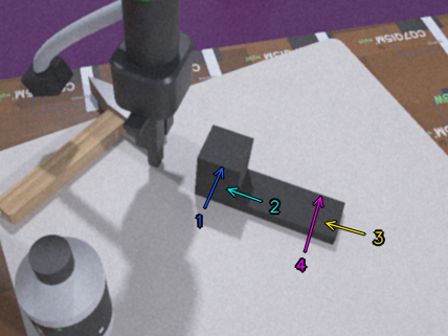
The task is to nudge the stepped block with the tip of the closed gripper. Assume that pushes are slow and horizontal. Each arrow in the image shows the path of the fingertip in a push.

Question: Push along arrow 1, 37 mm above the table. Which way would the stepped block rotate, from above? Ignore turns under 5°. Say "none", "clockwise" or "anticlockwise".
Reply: clockwise
